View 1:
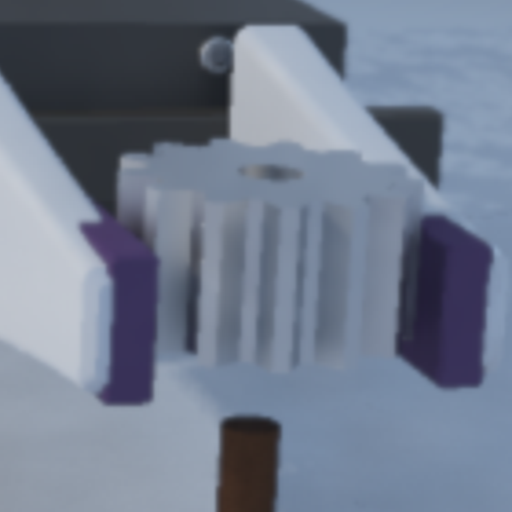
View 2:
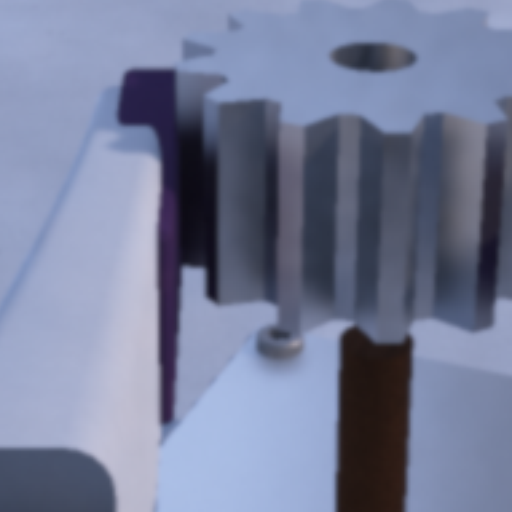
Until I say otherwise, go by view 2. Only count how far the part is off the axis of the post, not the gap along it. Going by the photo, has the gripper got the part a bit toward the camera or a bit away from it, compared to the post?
A bit toward the camera, 2.1 mm.
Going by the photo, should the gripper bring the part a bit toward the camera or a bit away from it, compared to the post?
A bit away from the camera, 2.1 mm.
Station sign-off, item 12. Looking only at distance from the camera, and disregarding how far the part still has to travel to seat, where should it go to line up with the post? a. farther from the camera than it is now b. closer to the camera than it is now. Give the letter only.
a
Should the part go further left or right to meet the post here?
right
